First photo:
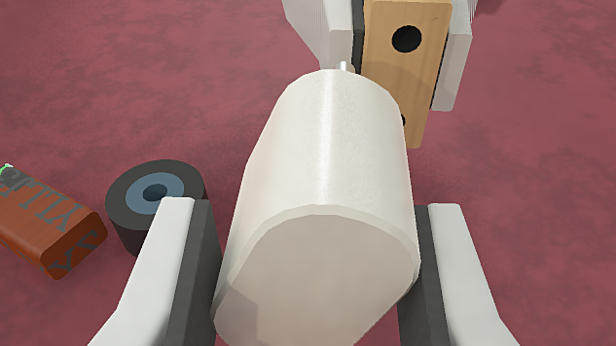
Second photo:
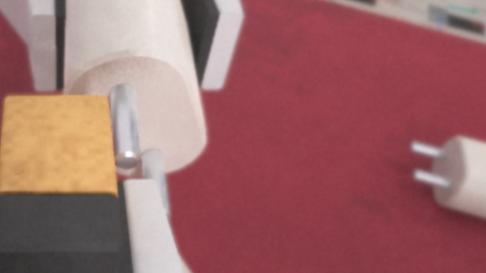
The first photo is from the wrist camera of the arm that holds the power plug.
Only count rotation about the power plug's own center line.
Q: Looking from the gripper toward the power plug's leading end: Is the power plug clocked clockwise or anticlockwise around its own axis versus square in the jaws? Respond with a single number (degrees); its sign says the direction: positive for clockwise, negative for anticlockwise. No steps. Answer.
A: 24
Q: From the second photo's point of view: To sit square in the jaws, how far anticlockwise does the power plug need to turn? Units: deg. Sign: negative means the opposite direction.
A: -24
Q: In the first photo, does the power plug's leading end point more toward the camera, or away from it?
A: away
